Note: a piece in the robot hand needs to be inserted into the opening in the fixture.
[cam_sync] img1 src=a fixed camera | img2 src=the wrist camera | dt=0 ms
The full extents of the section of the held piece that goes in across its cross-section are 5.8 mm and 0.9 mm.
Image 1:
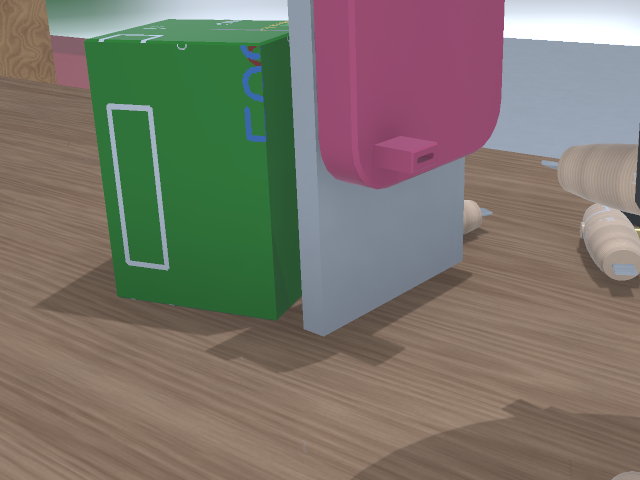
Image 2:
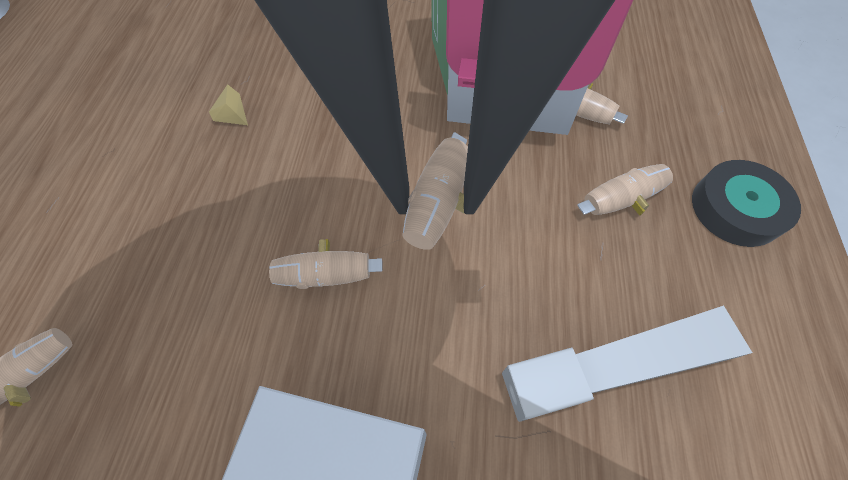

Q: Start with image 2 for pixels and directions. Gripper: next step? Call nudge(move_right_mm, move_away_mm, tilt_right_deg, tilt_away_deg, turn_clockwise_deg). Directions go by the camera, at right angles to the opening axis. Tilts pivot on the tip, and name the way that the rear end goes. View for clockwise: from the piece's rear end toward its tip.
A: nudge(0.3, 3.4, 9, 3, -24)
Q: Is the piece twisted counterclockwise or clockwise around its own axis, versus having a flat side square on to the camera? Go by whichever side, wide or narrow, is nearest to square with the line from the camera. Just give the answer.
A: Clockwise
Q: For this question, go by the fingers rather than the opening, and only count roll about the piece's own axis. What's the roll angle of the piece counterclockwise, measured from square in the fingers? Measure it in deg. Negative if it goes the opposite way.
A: -26
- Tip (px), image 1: [549, 164]
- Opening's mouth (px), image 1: [425, 158]
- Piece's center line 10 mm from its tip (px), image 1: [592, 171]
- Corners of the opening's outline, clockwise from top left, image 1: [417, 158], [433, 151], [433, 158], [417, 164]
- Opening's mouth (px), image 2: [470, 83]
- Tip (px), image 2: [460, 136]
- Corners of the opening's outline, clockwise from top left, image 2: [462, 81], [478, 82], [477, 85], [462, 84]
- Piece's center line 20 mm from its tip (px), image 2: [443, 178]
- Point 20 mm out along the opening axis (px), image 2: [463, 121]
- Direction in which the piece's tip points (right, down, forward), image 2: [0.32, -0.82, 0.48]
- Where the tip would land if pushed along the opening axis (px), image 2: [470, 76]
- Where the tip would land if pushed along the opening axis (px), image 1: [425, 143]
